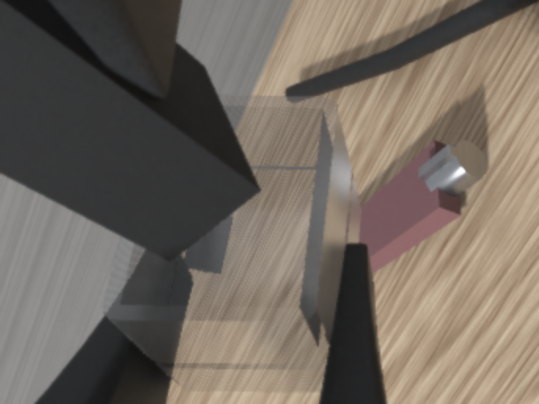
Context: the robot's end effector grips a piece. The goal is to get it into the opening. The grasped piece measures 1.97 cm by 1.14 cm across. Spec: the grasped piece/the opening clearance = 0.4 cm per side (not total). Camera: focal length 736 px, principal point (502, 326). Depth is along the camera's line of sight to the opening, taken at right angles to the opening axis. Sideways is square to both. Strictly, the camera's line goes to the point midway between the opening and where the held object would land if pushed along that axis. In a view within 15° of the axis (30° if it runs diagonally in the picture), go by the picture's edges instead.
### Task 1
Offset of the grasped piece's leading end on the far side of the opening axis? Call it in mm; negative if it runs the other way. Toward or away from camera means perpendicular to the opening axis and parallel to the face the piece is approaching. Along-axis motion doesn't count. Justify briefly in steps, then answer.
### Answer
Leading end at (192, 161), opening at (228, 199)
Gap along the axis ≈ 11.4 mm
Pushed straight in, it lands at (225, 222)
Its miss has a component of 20.0 px towards the camera
Scale that way ≈ 7.2 px/mm
Offset = 20.0 / 7.2 = 2.8 mm
Answer: -2.8
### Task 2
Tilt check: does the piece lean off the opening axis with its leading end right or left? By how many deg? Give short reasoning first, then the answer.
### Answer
Leading end at (192, 161)
10 mm back along its center line: (109, 103)
If it were straight, that would be at (154, 92)
The difference has a component of 46.0 px left
At about 11.8 px/mm, that's 46.0 / 11.8 = 3.9 mm
Its tail end leans asin(3.9 / 10) = 23° that way, so its leading end points right
Answer: right, 23°
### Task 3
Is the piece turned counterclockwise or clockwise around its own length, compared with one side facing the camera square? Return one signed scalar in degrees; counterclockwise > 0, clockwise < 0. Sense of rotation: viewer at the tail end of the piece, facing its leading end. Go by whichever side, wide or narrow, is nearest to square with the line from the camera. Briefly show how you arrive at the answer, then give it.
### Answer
Across its leading end, its midline runs from (154, 192) to (230, 130)
Square to the camera, that would run from (161, 202) to (222, 120)
So it's rolled about 22° clockwise
Answer: -22
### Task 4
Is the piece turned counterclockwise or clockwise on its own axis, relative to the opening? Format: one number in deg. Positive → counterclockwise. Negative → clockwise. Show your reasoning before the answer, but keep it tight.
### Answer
Across its leading end, its midline runs from (154, 192) to (230, 130)
Matched to the opening, that would run from (153, 172) to (233, 150)
So it's rolled about 28° counterclockwise
Answer: +28
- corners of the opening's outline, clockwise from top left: (166, 104), (323, 108), (299, 307), (119, 304)
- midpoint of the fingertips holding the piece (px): (20, 46)
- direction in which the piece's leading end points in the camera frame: [0.37, 0.32, 0.87]
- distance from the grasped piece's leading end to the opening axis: 3.2 mm
